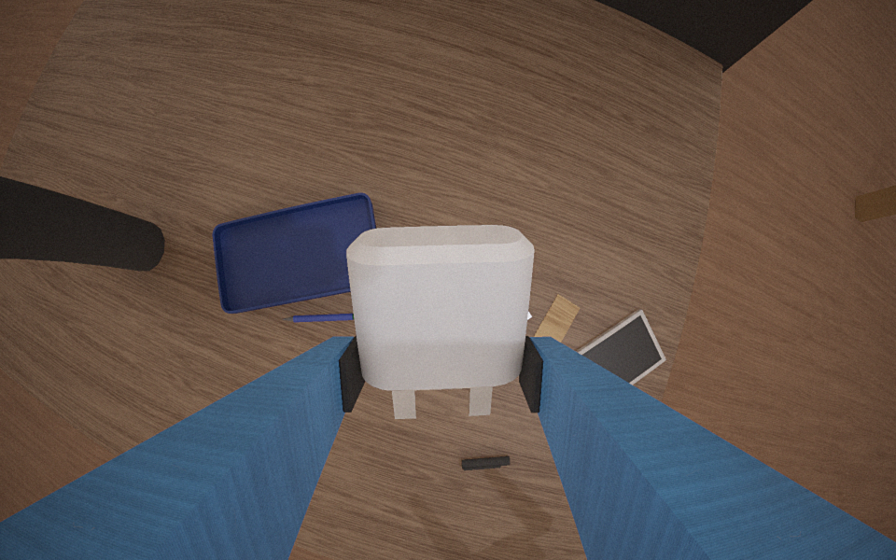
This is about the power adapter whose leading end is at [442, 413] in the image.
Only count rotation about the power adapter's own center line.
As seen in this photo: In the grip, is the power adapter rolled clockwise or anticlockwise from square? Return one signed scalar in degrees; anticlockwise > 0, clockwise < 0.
4

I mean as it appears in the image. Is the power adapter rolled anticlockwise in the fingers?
Yes

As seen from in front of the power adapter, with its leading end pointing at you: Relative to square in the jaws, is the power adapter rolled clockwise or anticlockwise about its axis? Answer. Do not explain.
Clockwise

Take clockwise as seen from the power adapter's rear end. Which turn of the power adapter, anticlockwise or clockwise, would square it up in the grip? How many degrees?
4 degrees clockwise
